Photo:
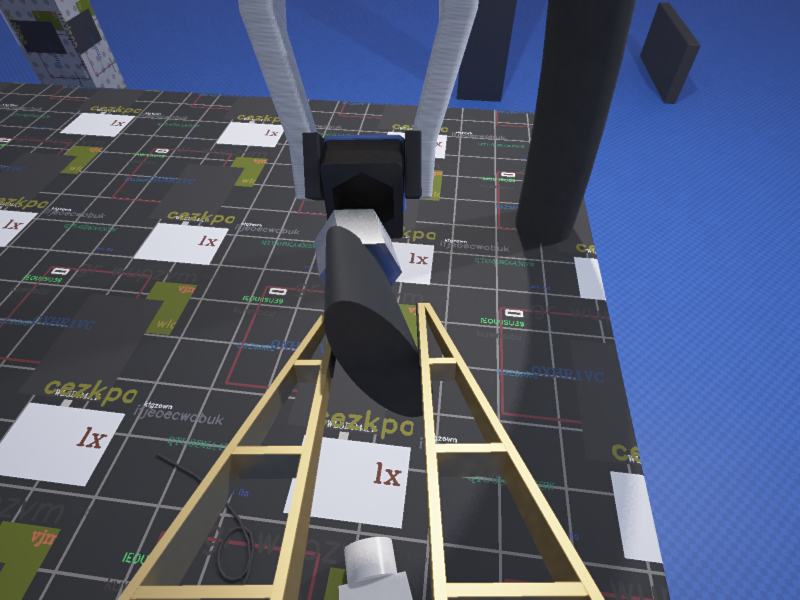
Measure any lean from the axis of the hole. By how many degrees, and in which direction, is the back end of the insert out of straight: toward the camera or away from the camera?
4°, toward the camera
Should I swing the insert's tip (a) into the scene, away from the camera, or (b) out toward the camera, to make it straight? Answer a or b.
b
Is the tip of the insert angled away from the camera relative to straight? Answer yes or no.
yes
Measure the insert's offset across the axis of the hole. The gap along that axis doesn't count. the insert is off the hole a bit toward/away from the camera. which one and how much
toward, 2.6 mm
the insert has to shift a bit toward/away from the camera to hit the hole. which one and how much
away, 2.6 mm
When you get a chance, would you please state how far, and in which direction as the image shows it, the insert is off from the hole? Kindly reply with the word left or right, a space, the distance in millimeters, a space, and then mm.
left 3.2 mm
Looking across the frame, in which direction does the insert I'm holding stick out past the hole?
To the left.
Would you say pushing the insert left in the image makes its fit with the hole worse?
Yes
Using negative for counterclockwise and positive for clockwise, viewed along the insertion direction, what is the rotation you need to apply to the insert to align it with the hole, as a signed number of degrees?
+23°
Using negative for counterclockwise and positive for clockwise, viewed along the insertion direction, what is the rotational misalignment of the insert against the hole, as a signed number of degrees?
-23°
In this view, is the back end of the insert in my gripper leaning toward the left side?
No
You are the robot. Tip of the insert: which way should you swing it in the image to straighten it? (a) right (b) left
a
